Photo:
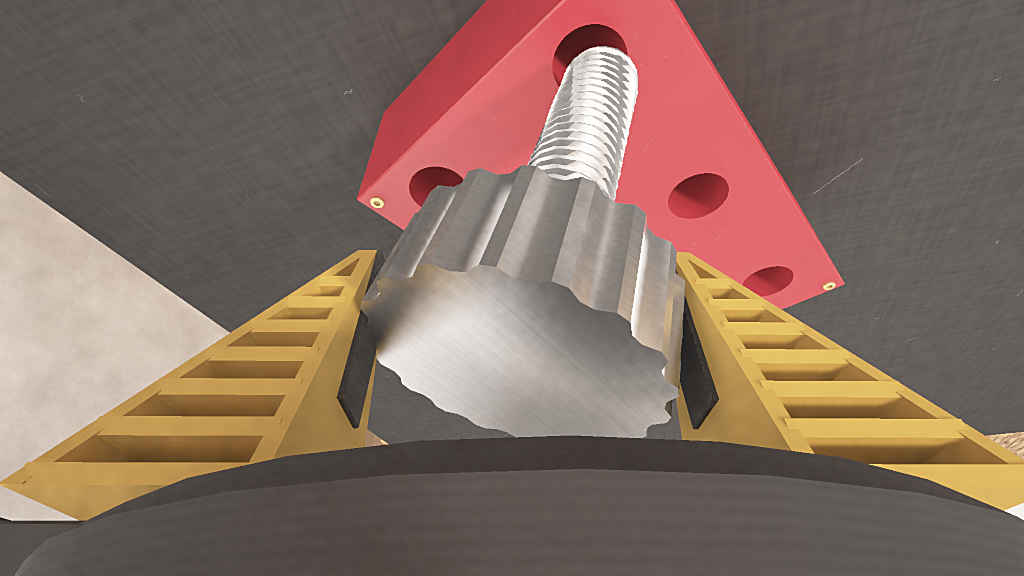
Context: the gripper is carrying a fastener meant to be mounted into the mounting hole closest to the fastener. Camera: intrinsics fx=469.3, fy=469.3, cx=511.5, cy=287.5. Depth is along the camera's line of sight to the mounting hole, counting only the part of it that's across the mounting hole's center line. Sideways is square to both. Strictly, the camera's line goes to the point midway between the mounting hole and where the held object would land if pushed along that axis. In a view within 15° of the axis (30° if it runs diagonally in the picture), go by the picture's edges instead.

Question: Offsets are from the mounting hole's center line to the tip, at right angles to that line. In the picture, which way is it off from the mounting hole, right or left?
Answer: right

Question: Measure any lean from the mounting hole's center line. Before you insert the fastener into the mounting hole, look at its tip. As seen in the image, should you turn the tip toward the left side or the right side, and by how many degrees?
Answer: The left side, 15 degrees

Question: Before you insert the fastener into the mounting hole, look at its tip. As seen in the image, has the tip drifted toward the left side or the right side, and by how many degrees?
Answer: The right side, 15 degrees

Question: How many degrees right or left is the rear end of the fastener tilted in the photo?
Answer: 15° left.
